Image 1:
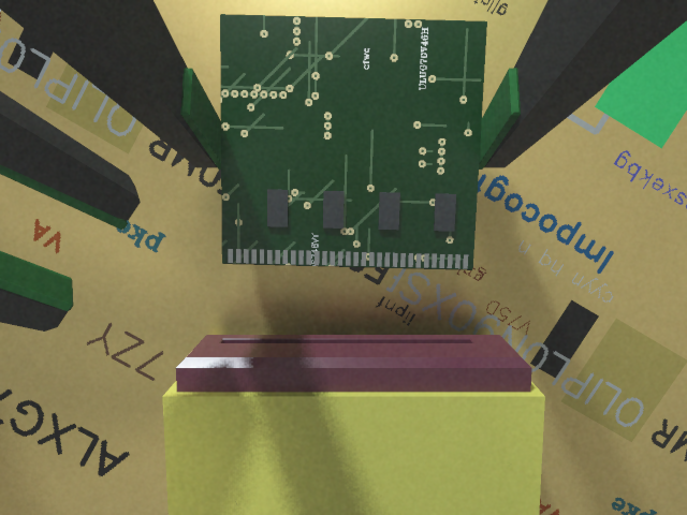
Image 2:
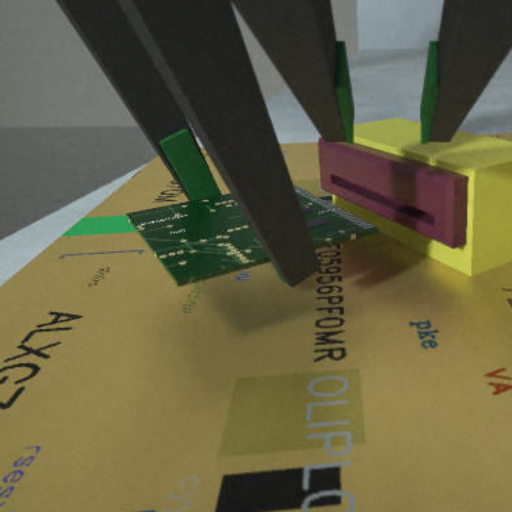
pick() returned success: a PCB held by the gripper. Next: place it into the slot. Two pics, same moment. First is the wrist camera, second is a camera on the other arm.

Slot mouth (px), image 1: (346, 340)
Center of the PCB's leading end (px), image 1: (347, 266)
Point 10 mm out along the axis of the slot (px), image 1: (346, 304)
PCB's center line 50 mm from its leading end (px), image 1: (352, 64)
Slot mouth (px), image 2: (375, 197)
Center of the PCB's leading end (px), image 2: (328, 203)
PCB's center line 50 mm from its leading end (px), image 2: (184, 236)
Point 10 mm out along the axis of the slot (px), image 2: (353, 202)
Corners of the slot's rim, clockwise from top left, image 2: (330, 173), (433, 215), (433, 226), (330, 183)
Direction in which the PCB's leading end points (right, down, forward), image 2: [0.82, -0.22, 0.52]
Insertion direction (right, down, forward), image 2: [0.81, -0.23, 0.54]
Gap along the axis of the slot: 20 mm
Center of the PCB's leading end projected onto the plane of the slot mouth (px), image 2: (375, 192)
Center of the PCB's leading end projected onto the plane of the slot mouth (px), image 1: (347, 342)
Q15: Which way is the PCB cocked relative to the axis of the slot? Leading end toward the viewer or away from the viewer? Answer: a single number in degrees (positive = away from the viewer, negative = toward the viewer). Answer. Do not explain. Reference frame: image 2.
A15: -1
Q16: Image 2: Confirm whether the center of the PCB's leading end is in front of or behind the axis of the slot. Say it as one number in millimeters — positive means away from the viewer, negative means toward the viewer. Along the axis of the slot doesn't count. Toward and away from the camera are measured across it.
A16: 0
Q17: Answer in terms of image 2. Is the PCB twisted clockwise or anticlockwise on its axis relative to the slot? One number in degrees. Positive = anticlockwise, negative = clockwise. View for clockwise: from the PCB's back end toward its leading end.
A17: 0
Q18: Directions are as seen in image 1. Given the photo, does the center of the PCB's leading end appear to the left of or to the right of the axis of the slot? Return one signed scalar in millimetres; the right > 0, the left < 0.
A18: 0
